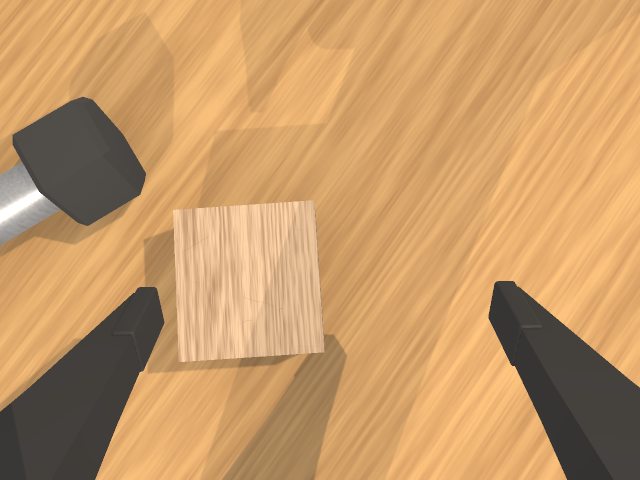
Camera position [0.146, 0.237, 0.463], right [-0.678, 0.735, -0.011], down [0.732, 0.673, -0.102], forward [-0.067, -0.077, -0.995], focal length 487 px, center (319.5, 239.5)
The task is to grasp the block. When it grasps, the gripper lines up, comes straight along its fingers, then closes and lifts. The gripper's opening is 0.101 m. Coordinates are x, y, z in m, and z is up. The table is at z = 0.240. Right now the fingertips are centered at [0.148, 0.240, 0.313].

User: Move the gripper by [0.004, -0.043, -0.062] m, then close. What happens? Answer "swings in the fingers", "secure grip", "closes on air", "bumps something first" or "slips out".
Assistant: secure grip

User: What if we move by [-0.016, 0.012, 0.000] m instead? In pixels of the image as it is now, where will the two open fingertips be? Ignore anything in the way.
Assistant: [224, 294] and [554, 288]

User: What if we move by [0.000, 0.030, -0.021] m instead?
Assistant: [243, 363] and [538, 359]
